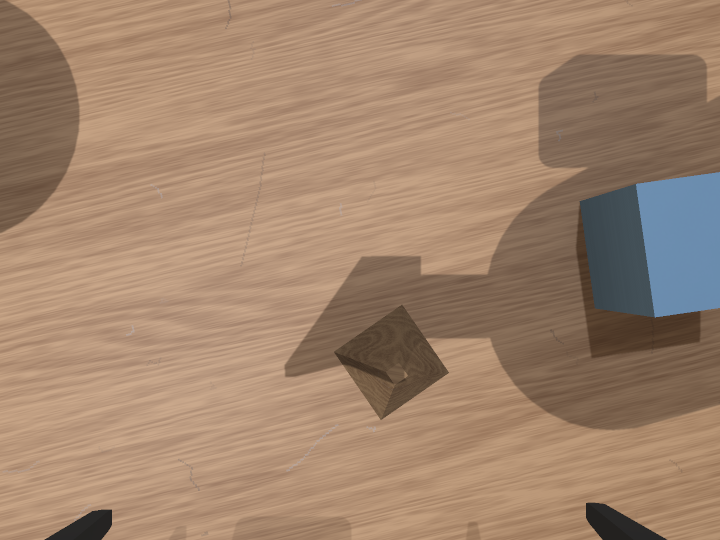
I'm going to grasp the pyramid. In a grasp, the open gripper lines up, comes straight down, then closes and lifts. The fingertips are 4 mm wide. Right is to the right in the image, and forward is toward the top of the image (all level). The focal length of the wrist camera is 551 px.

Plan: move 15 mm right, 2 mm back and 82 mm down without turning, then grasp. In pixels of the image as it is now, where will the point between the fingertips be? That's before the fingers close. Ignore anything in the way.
(389, 422)

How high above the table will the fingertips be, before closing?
12 mm

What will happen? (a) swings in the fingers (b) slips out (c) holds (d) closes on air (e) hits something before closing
d

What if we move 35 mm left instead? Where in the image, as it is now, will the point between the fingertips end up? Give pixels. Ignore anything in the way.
(190, 515)

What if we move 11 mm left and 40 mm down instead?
(311, 453)

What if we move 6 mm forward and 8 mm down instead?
(350, 473)
